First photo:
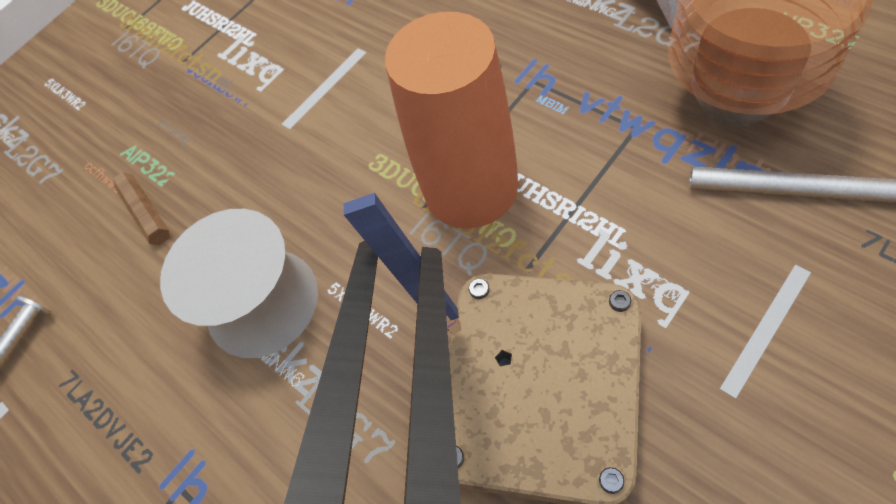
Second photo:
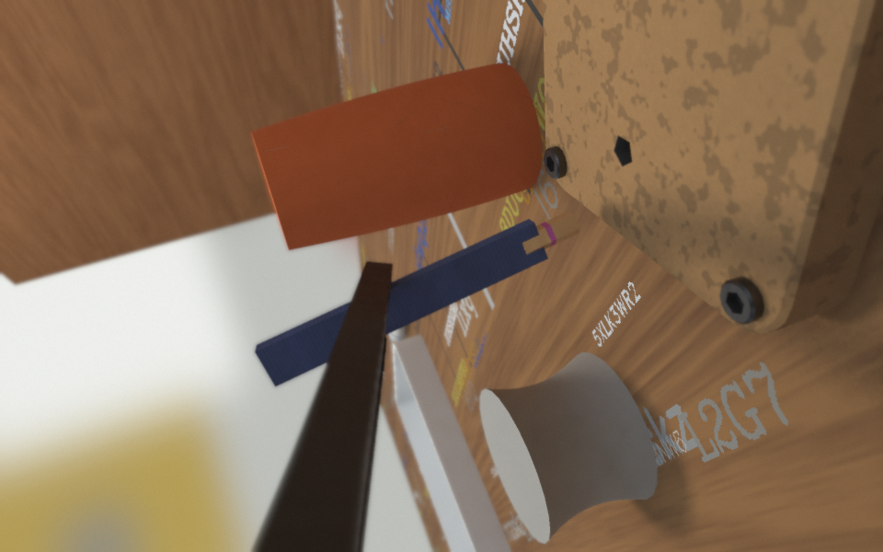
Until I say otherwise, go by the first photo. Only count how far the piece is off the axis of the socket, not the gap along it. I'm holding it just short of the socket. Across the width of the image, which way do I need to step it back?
To the right.
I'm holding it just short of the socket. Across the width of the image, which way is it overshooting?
To the left.
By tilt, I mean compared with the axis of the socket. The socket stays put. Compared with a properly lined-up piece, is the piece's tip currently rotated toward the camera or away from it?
The tip is rotated 9.1° toward the camera.
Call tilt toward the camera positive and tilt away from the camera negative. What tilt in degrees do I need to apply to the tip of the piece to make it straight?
-9.1°
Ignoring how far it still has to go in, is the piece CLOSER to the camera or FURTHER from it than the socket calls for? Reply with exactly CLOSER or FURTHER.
FURTHER
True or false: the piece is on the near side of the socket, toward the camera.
False
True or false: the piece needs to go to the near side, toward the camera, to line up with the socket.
True
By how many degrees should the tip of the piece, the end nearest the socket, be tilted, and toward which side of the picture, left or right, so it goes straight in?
9.1° to the left
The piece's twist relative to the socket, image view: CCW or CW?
CCW
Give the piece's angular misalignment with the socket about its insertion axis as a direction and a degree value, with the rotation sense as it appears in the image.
anticlockwise 17.8 deg
